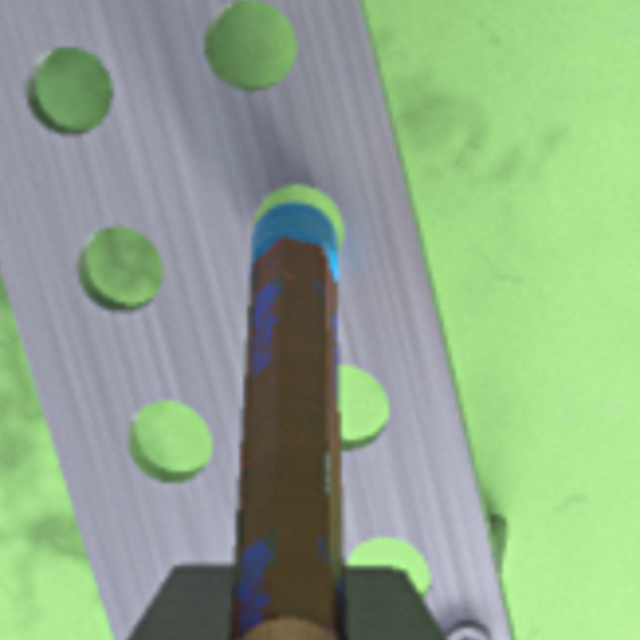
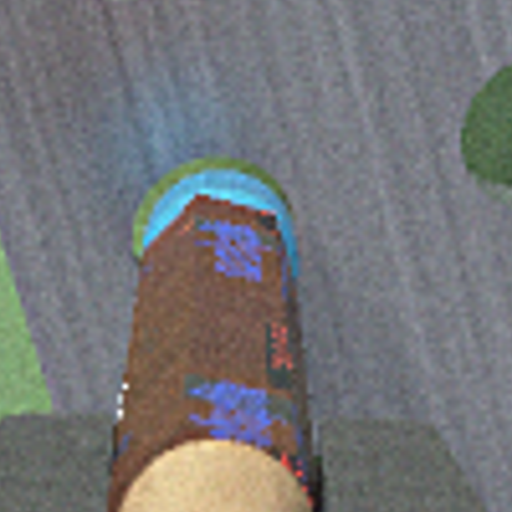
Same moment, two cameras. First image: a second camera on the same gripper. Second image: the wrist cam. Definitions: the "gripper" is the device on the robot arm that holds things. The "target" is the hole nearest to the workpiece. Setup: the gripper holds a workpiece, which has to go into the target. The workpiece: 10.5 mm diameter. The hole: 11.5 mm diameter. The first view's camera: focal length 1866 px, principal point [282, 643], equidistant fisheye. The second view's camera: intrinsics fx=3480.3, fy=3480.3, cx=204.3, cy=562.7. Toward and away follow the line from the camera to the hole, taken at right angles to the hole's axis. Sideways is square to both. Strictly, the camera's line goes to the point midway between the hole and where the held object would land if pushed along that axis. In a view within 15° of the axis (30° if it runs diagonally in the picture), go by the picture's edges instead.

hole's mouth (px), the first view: [298, 230]
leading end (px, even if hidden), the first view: [294, 237]
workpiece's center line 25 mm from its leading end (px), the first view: [293, 333]
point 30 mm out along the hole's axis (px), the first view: [251, 288]
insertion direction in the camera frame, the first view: [0.18, -0.42, 0.89]
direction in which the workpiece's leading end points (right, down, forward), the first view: [0.01, -0.62, 0.79]
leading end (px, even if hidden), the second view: [220, 244]
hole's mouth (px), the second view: [213, 234]
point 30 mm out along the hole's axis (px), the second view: [292, 412]
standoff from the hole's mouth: 3 mm
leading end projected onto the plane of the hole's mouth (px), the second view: [213, 230]
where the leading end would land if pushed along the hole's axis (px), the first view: [298, 232]

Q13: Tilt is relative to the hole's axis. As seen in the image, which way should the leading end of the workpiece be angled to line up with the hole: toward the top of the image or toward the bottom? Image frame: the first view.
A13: bottom

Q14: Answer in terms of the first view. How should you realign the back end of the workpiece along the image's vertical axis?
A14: Tilt it up

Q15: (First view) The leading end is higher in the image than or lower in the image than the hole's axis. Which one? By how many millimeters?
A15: 0 mm

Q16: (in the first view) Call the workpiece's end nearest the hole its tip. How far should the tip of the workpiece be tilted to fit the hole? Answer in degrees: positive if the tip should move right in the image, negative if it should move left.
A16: +9.4°

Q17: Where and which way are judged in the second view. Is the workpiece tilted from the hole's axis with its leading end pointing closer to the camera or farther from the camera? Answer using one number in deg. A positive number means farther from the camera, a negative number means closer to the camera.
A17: +15.6

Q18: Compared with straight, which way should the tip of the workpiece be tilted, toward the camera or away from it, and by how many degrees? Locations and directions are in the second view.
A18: Toward the camera, 15.6°
